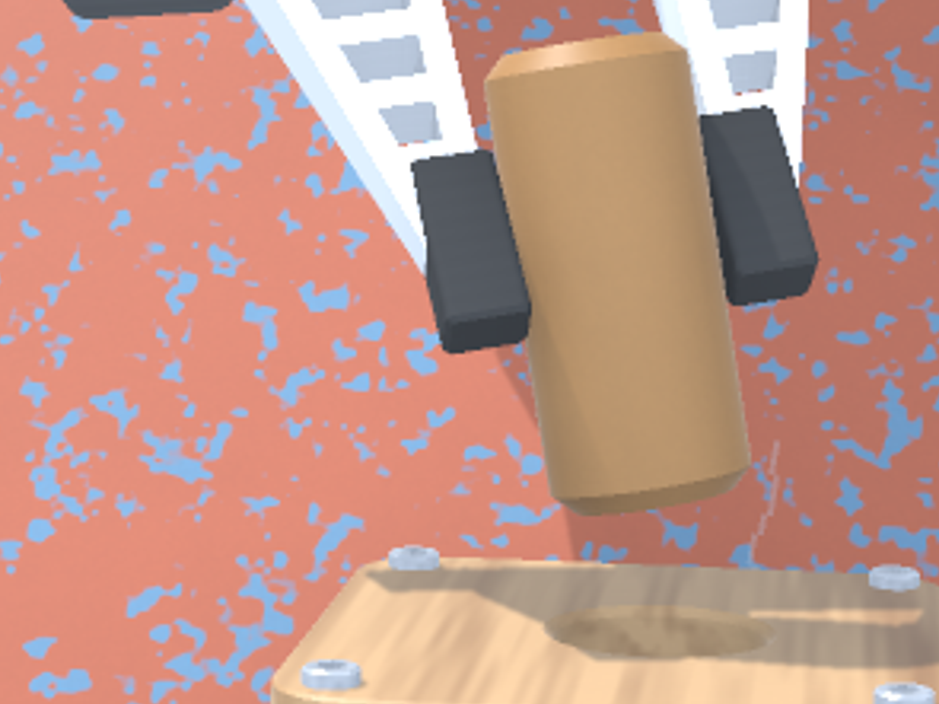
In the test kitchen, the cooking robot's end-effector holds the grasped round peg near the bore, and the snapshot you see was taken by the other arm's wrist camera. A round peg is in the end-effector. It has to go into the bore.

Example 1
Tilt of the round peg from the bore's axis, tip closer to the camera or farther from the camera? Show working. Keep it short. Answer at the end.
If it were straight, the round peg would be seen about 80° from end-on
It's seen about 84° from end-on
Its back end leans 84 - 80 = 4° farther from the camera, so its tip points closer to the camera
Final answer: Closer

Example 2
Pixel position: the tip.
(654, 500)

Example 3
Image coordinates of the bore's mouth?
(660, 630)

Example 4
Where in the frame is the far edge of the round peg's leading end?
(655, 491)

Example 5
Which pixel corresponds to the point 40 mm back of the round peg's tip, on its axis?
(585, 66)

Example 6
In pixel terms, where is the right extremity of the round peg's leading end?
(733, 487)

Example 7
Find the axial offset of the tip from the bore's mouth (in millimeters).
12.3 mm

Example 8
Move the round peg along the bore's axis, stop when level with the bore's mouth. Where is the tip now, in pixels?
(650, 630)

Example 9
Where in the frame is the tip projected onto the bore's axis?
(664, 499)

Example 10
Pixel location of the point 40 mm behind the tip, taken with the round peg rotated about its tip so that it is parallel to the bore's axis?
(667, 61)
